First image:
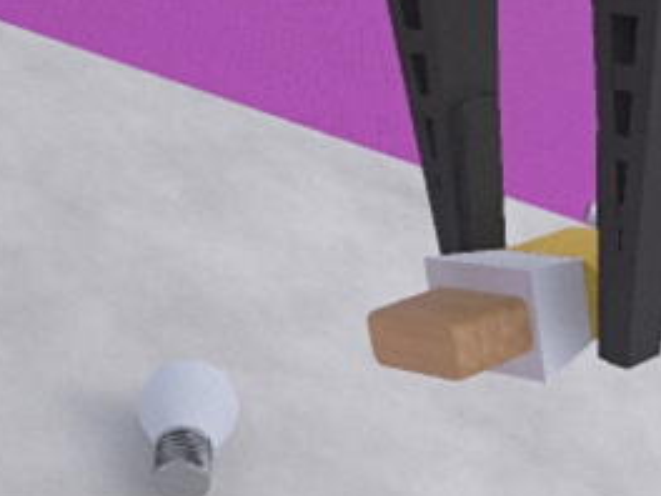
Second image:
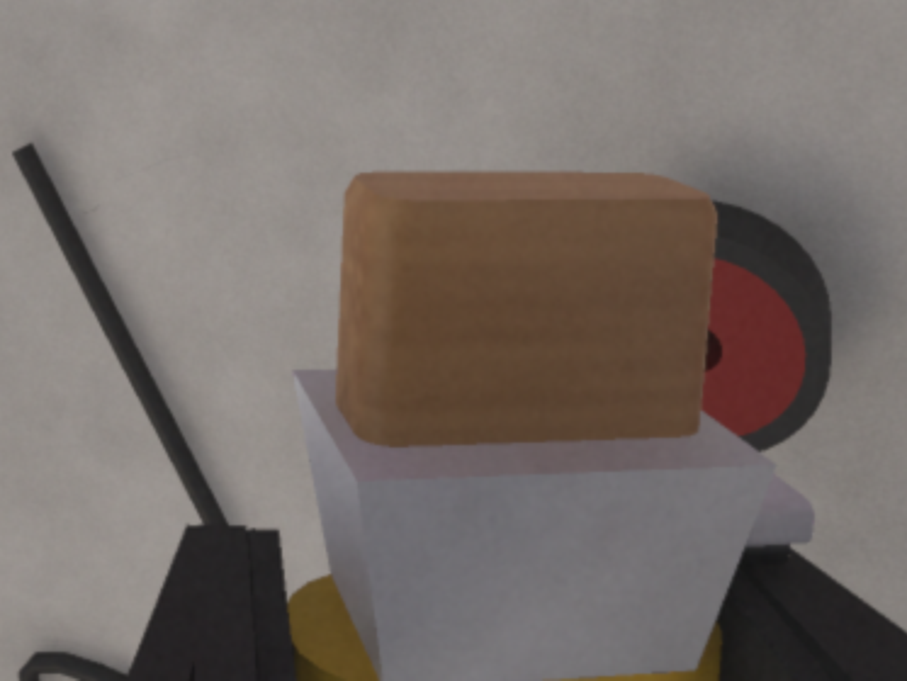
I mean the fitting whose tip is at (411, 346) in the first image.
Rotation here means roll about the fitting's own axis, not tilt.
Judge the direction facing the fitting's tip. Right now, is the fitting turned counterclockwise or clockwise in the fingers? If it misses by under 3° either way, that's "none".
counterclockwise
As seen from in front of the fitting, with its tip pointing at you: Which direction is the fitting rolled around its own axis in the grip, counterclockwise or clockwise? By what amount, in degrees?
8° counterclockwise
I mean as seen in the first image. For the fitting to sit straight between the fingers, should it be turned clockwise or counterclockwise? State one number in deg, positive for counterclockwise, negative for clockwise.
-8
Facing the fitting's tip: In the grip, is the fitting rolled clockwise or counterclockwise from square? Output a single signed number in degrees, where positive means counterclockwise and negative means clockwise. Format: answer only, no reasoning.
+8
